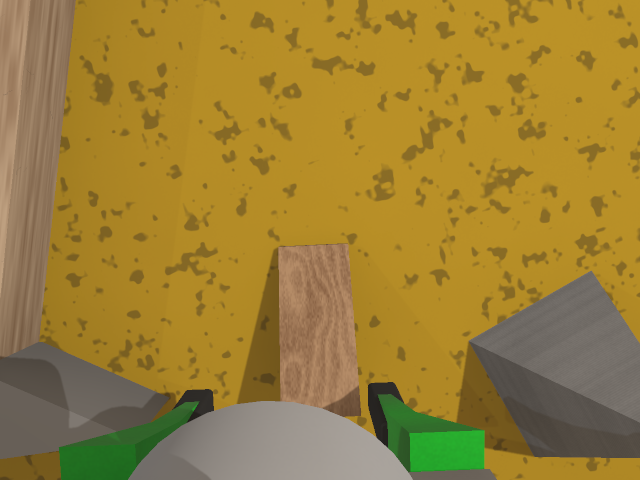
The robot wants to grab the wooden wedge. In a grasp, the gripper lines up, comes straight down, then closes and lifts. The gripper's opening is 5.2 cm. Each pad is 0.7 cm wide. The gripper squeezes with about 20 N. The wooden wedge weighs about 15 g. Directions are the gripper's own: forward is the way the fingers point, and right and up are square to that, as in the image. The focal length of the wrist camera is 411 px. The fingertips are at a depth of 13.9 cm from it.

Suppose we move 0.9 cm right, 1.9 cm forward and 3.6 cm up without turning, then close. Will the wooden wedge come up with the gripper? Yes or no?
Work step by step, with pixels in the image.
Open fingertips: [245, 285] and [382, 281]
Their height above the table: 0.8 cm
Way in: clear.
The fingers overlap it by 0.3 cm from their tips.
Width at the pads: 2.6 cm
Once gripped, the pads press on it head-on.
Weight: about 15 g
Center of mass: [317, 341], 2.2 cm horizontally from the middle of where it's gripped
The pads can hold that.
Answer: Yes

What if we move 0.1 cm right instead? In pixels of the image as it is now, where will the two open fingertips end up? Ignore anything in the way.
[216, 402] and [369, 396]
